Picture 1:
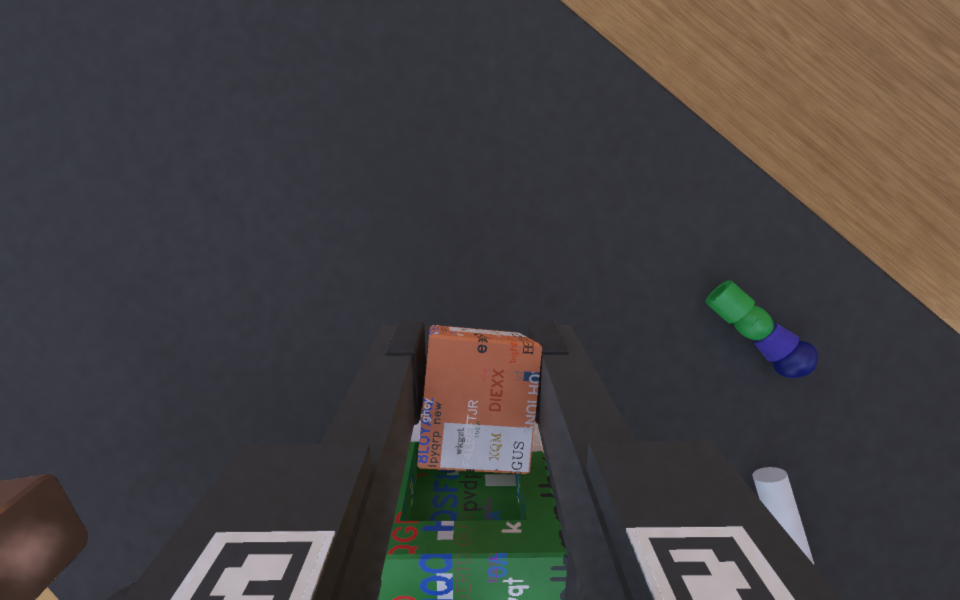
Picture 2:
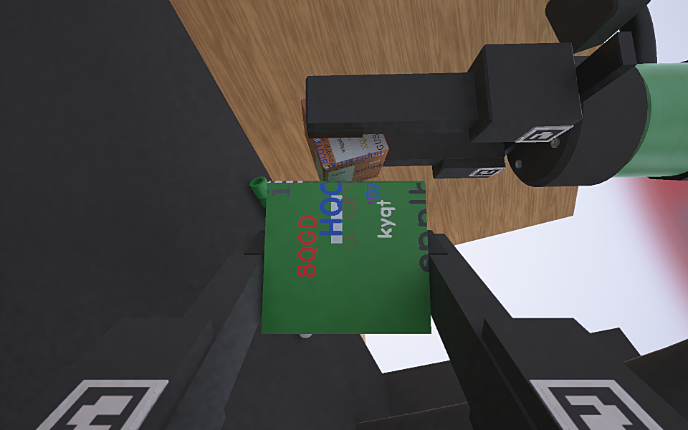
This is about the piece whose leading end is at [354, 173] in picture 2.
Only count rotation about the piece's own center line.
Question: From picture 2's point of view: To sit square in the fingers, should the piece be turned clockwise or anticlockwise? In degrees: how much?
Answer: Anticlockwise, 5°

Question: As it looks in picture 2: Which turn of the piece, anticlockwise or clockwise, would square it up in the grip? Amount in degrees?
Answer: Anticlockwise, 5°

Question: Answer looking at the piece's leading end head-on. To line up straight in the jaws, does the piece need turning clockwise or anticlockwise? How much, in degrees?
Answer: Anticlockwise, 5°
